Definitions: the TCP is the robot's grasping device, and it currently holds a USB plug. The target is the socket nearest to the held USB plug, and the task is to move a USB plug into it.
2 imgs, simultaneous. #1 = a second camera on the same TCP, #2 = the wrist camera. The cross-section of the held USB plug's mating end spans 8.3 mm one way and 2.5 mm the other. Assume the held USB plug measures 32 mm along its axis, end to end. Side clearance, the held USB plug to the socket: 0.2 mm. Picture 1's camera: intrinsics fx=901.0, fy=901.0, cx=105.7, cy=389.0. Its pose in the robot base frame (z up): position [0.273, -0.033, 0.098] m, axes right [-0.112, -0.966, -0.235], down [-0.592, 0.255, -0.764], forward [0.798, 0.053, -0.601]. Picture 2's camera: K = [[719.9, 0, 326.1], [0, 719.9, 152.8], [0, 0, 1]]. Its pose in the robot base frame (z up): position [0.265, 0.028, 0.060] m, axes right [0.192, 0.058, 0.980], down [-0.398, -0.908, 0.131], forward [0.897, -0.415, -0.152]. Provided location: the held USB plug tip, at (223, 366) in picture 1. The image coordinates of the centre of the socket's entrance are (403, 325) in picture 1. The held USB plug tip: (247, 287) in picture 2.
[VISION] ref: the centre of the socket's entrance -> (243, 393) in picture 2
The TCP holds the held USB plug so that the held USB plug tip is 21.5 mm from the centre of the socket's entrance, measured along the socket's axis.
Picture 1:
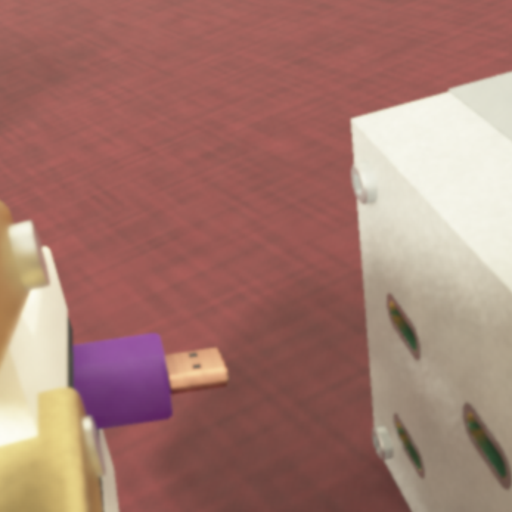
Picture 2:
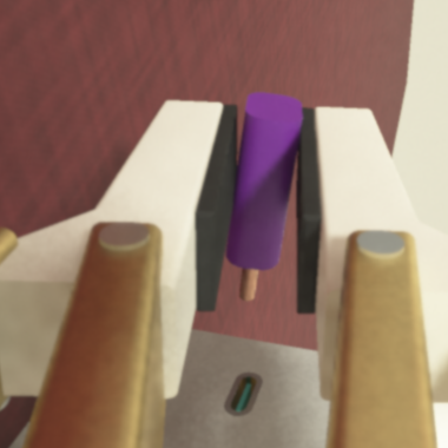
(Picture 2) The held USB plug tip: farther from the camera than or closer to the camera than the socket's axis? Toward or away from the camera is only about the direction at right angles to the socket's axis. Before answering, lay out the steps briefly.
Picture 2: tip at (247, 287), socket at (243, 393)
Picture 1: tip at (223, 366), socket at (403, 325)
Let g be the gap along the axis, d the offset away from picture 2's camera, and s the offset to the right in picture 2
s ≈ 0.4 mm
In picture 2 it looks 16.6 mm out along the axis: 0.73 g + 0.68 d = 16.6
In picture 1 it looks 21.0 mm out along the axis: 0.96 g + 0.25 d - 0.1 s = 21.0
Solving: g = 21.6 mm, d = 1.2 mm
Answer: farther
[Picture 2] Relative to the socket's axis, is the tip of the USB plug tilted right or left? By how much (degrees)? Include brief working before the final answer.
Tip at (247, 287)
30 mm back along its center line: (272, 117)
If it were straight, that would be at (249, 117)
The difference has a component of 23.0 px right
At about 6.81 px/mm, that's 23.0 / 6.81 = 3.4 mm
Its tail end leans asin(3.4 / 30) = 7° that way, so its tip points left
Answer: left, 7°
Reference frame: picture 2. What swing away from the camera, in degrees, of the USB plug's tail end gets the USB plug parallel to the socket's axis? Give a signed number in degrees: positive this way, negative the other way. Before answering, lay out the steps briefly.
If it were straight, the USB plug would be seen about 55° from end-on
It's seen about 56° from end-on
Its tail end leans 56 - 55 = 1° farther from the camera, so its tip points closer to the camera
Answer: -1
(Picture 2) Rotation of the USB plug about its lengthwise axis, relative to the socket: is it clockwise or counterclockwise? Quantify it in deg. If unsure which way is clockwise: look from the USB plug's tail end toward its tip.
counterclockwise, 13°
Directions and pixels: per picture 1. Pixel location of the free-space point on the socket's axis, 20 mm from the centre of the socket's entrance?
(238, 369)
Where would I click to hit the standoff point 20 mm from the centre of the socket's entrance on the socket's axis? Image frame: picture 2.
(245, 299)
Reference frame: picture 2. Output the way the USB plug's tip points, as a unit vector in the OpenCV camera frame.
[-0.17, 0.91, 0.38]
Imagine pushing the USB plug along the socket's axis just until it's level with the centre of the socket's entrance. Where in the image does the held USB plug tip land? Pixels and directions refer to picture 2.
(245, 388)
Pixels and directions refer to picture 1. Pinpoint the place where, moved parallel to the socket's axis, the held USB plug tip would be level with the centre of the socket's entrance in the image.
(399, 320)
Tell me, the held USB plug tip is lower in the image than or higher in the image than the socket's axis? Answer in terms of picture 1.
higher
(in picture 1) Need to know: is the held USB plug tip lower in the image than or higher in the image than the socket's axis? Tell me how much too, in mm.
higher, 0.8 mm
